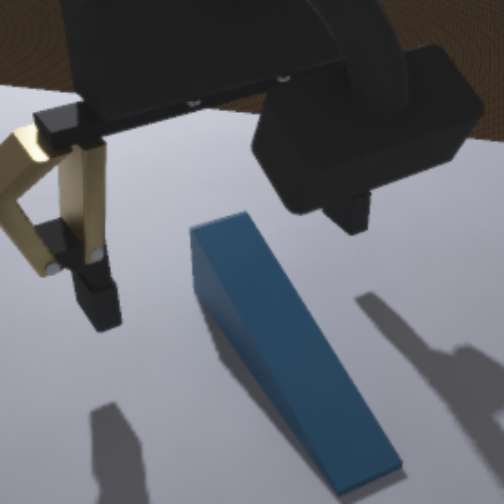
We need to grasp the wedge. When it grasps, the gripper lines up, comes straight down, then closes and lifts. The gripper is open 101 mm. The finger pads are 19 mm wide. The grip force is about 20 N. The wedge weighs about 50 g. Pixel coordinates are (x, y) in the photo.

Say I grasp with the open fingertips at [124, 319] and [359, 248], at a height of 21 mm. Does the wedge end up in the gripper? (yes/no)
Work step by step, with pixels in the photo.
Way in: clear.
The fingers overlap it by 9 mm from their tips.
Width at the pads: 25 mm
Once gripped, the pads press on it head-on.
Weight: about 50 g
Center of mass: [266, 321], 15 mm horizontally from the middle of where it's gripped
The pads can hold that.
Answer: yes
